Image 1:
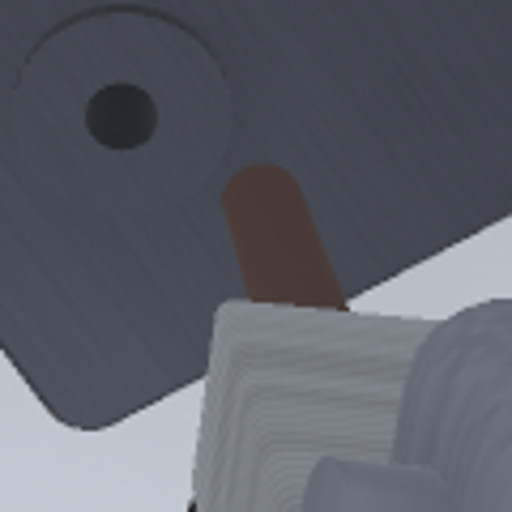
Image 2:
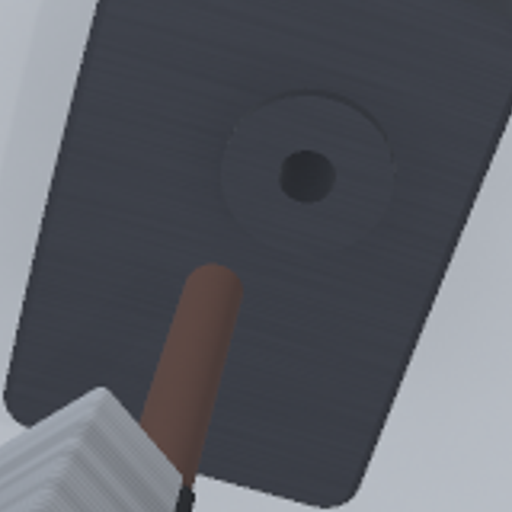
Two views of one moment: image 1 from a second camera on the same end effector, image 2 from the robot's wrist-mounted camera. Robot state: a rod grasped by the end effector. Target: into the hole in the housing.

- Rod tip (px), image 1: (261, 200)
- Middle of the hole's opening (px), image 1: (121, 117)
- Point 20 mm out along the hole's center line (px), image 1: (120, 229)
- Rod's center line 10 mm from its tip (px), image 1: (283, 265)
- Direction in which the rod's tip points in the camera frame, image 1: [0.07, -0.30, 0.95]
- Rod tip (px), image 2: (213, 290)
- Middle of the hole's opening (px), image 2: (306, 177)
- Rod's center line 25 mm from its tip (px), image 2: (169, 440)
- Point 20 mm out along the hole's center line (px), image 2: (291, 258)
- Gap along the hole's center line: 14.4 mm
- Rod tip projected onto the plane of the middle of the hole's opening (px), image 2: (231, 229)
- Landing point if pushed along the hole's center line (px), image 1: (246, 122)

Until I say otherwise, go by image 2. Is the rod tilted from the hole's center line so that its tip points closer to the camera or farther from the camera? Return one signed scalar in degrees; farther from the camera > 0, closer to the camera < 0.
-3

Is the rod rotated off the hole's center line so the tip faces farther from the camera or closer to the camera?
Closer

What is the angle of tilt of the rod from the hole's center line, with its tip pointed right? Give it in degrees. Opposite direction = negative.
1

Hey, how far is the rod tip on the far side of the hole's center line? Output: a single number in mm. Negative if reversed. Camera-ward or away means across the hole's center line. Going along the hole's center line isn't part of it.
7.4

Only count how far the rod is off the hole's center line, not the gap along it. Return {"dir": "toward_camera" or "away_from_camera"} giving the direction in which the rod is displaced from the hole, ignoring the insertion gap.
{"dir": "away_from_camera"}

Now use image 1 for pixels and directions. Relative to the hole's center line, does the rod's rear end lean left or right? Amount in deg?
Right, 3°
